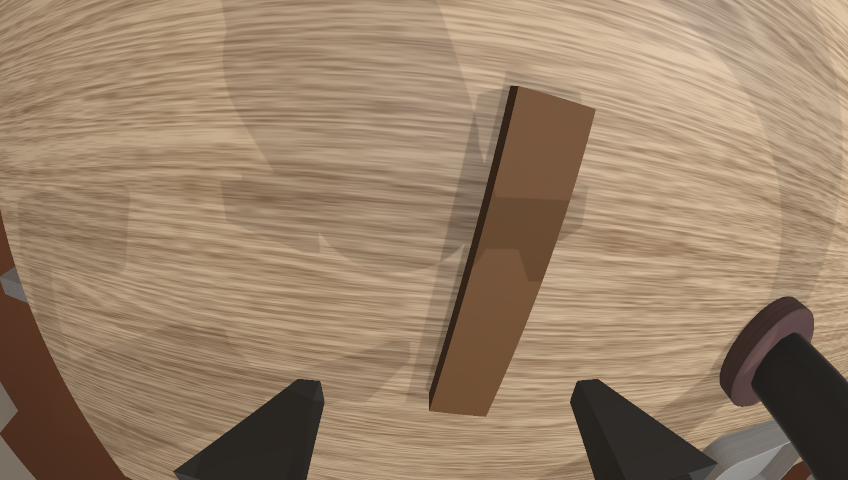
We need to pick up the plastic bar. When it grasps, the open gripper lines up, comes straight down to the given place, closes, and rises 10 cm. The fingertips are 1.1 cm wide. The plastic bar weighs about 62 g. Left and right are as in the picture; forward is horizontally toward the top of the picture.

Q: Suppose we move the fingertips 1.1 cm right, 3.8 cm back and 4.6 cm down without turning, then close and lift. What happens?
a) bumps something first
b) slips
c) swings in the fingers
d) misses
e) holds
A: d

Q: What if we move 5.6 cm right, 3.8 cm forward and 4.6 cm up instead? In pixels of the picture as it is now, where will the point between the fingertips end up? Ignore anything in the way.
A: (733, 399)

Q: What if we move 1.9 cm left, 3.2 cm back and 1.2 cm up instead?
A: (393, 478)

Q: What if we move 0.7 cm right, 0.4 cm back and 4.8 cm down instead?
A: (460, 320)

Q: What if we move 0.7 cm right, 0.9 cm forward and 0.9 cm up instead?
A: (479, 397)

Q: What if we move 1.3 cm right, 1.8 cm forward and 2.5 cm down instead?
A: (485, 307)

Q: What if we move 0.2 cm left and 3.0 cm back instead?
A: (442, 449)

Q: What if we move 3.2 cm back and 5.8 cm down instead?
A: (442, 355)

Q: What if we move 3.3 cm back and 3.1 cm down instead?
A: (444, 396)
